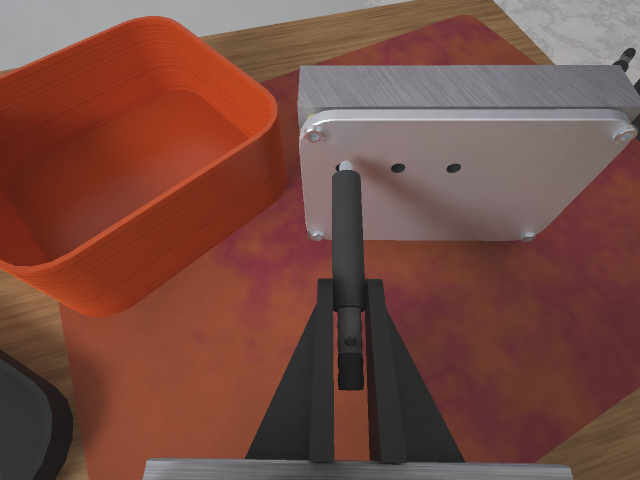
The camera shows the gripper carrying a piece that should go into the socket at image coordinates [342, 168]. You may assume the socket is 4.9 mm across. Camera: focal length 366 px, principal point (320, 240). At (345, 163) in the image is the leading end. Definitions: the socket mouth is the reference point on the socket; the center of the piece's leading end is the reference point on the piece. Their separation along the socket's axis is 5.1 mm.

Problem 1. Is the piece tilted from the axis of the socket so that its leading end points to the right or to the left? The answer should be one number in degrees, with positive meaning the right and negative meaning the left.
0
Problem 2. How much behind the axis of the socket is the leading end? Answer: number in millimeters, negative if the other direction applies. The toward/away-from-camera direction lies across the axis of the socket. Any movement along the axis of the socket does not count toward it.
-8
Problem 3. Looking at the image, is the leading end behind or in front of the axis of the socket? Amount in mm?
In front, 8 mm
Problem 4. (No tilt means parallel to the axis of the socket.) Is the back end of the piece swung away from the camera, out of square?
Yes
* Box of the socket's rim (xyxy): [336, 163, 349, 172]
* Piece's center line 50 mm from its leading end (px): (349, 304)
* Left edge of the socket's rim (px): (336, 168)
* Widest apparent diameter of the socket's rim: 13 px
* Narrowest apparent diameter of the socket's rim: 9 px
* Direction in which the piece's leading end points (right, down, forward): [0.01, -0.91, 0.41]
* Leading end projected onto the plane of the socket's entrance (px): (345, 152)
